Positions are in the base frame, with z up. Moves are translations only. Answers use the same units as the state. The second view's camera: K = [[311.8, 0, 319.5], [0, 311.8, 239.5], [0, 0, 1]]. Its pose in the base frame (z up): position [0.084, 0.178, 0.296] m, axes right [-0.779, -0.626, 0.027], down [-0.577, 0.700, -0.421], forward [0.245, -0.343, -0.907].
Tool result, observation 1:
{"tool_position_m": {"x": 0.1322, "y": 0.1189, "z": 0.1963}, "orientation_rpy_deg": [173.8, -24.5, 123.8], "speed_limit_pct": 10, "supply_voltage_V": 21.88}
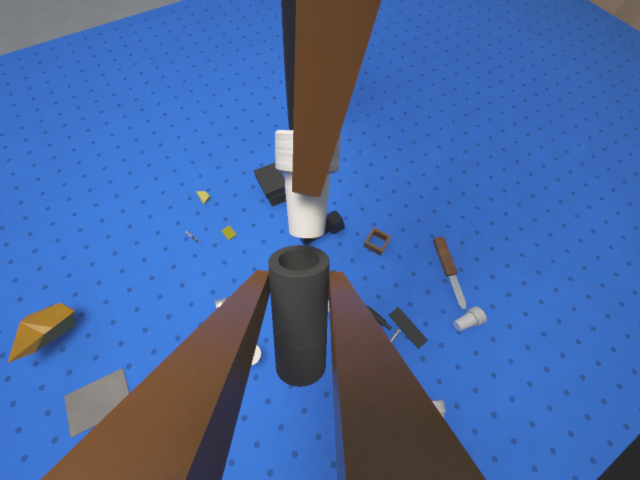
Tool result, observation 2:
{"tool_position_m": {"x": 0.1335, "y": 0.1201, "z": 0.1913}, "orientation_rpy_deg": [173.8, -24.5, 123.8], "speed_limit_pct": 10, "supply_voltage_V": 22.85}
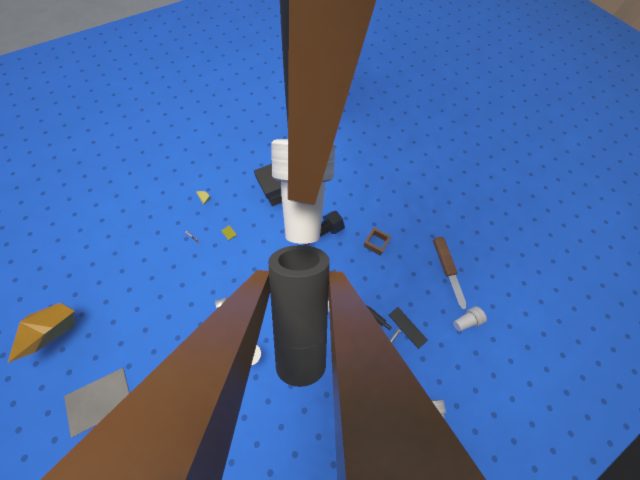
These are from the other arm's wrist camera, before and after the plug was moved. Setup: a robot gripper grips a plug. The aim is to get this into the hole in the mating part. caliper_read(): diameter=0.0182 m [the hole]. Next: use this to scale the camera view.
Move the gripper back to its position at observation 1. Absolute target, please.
{"x": 0.1322, "y": 0.1189, "z": 0.1963}

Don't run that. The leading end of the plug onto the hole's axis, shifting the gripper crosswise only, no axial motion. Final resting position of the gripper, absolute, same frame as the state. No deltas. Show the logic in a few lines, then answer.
Now at {"x": 0.1335, "y": 0.1201, "z": 0.1913}
Move by {"x": 0.0009, "y": 0.0015, "z": 0.0004}
x: 0.1335 + 0.0009 = 0.1344
y: 0.1201 + 0.0015 = 0.1216
z: 0.1913 + 0.0004 = 0.1917
Final answer: {"x": 0.1344, "y": 0.1216, "z": 0.1917}

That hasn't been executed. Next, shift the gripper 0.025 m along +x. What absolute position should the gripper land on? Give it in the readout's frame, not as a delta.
{"x": 0.1585, "y": 0.1201, "z": 0.1913}
